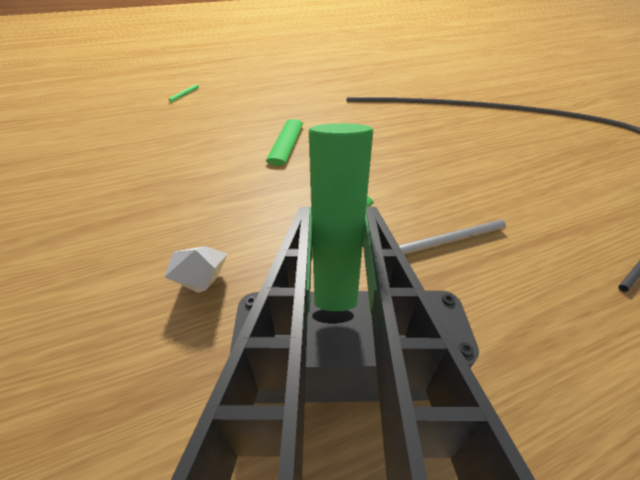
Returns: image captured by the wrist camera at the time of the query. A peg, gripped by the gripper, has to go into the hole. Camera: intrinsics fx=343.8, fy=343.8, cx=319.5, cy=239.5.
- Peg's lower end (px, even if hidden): [335, 304]
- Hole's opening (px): [333, 315]
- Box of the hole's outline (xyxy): [312, 308, 353, 323]
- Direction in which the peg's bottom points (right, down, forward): [0.01, 0.76, 0.65]
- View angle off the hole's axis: 33°
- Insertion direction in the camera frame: [-0.01, 0.71, 0.70]
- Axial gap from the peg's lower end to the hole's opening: 7.1 mm
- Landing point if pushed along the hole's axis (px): [335, 314]

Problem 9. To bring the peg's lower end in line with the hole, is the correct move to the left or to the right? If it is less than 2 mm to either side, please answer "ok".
ok

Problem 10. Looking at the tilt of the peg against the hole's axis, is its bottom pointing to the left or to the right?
Right

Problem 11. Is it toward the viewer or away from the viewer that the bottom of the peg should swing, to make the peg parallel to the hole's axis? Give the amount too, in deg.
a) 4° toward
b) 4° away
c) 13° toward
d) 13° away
b

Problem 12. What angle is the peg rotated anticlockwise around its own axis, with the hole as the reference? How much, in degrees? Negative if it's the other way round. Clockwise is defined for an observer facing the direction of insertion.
-2
